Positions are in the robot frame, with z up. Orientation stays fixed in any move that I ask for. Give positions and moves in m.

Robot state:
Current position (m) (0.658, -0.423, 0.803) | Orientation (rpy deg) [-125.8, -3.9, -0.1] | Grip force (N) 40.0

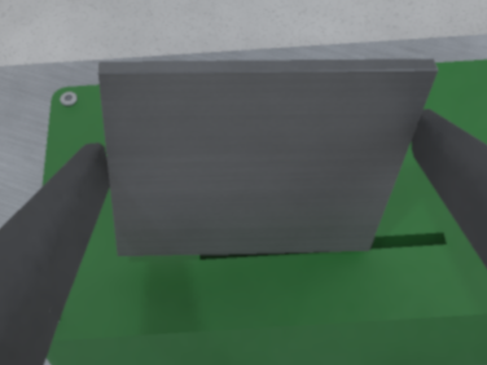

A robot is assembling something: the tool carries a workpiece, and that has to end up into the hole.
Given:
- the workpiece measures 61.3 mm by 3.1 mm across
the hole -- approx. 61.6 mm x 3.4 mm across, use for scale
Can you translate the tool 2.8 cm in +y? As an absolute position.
(0.658, -0.395, 0.803)

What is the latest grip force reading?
40.0 N
